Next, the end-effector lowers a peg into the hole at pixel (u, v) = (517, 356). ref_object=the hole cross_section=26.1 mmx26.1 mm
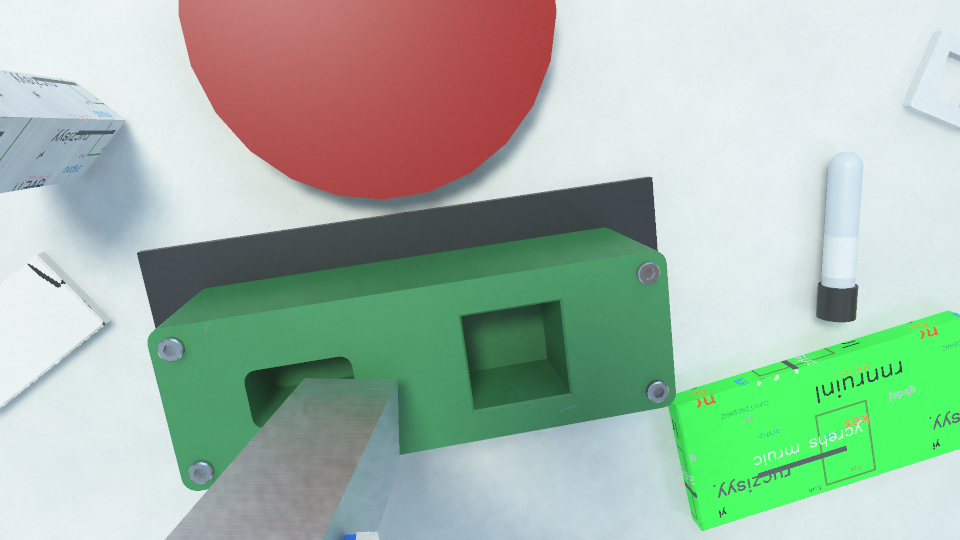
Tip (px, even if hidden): (353, 421)
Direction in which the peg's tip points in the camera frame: [0.04, -0.19, 0.98]
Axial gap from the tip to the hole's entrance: 7.2 mm

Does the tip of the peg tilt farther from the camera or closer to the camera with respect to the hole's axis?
Farther

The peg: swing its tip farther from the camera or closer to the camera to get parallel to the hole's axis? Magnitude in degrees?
2 deg closer
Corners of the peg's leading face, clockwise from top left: (308, 379), (395, 381), (397, 463), (312, 461)
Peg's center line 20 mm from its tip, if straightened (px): (347, 460)
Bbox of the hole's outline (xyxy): [461, 300, 570, 410]
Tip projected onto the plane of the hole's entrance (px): (354, 410)

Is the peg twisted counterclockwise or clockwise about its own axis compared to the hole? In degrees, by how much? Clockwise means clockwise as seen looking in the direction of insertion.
8 deg clockwise

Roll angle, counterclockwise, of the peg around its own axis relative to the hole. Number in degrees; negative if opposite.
-8

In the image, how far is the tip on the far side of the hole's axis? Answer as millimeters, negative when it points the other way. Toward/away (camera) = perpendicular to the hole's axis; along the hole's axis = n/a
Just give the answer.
+6.8

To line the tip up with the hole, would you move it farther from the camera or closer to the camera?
Closer

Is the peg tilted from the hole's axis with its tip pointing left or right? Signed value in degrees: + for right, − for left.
+9

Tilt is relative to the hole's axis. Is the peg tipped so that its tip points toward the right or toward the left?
Its tip points toward the right.
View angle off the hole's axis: 22 deg

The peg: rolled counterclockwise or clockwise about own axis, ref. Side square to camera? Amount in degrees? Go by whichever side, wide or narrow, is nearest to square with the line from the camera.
29 deg counterclockwise
